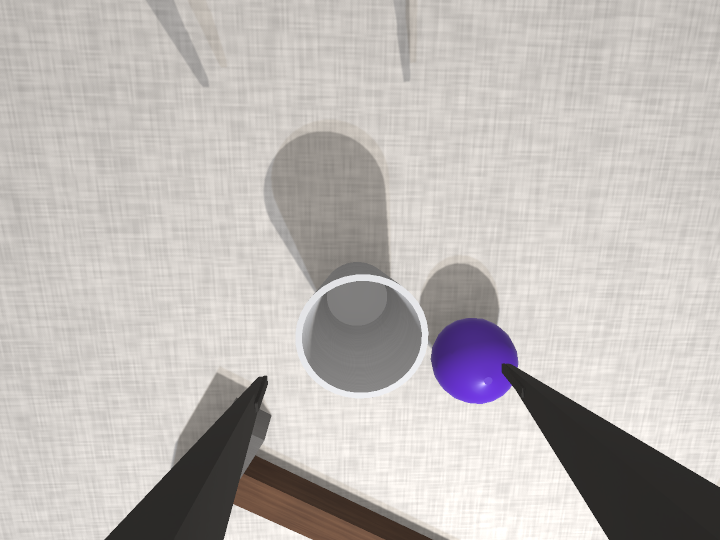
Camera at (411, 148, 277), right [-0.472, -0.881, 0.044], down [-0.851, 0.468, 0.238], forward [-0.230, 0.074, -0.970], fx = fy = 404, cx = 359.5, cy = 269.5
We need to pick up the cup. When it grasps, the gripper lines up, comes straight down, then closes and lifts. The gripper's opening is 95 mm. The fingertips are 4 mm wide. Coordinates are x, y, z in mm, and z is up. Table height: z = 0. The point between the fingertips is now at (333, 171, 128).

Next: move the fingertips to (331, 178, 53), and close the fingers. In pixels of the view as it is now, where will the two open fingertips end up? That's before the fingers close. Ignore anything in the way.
(281, 322) and (442, 315)

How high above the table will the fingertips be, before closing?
53 mm

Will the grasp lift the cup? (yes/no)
yes
